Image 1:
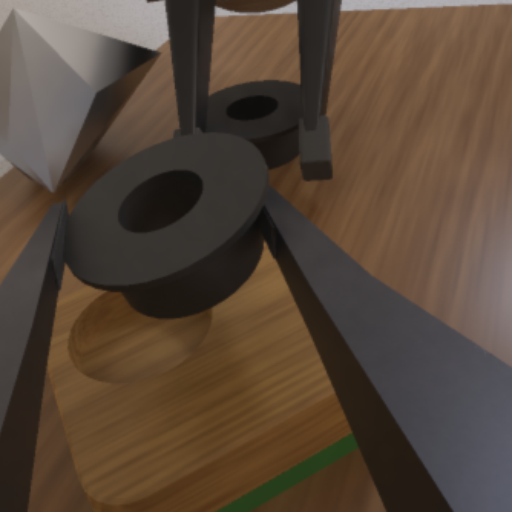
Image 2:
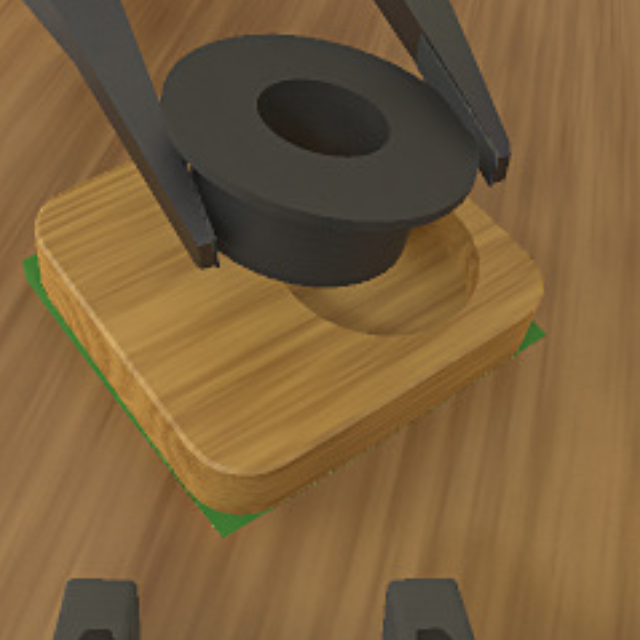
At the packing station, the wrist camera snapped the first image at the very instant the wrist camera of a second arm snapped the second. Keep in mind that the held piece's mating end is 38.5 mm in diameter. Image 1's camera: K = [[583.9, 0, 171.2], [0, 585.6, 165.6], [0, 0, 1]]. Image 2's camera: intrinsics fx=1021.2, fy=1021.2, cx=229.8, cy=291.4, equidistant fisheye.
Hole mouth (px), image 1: (139, 323)
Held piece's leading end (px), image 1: (190, 256)
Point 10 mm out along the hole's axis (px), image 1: (129, 294)
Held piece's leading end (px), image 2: (297, 209)
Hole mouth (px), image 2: (377, 251)
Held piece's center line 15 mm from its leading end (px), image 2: (318, 138)
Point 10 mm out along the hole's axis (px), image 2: (386, 215)
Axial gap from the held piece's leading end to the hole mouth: 16.4 mm
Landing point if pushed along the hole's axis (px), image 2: (289, 271)
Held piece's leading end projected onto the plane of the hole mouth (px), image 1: (204, 306)
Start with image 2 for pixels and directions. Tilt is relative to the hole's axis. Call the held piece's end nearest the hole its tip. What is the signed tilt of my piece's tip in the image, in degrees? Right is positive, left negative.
-6°
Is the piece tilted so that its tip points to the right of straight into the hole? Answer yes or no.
no
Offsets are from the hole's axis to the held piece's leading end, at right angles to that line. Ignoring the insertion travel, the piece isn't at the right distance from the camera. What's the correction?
Move it farther from the camera.
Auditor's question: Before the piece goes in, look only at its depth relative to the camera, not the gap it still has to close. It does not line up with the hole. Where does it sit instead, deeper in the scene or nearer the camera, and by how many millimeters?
Nearer the camera, 8.8 mm
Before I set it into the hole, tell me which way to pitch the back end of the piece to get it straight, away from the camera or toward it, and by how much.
Toward the camera by 9°
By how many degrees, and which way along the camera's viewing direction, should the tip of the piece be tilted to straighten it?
9° away from the camera
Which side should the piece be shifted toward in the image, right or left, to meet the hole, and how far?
Right, 15.3 mm
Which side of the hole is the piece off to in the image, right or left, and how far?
Left, 15.3 mm
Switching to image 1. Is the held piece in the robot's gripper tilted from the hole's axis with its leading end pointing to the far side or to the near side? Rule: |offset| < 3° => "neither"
Far side
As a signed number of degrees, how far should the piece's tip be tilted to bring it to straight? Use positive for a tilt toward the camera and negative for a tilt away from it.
+4°
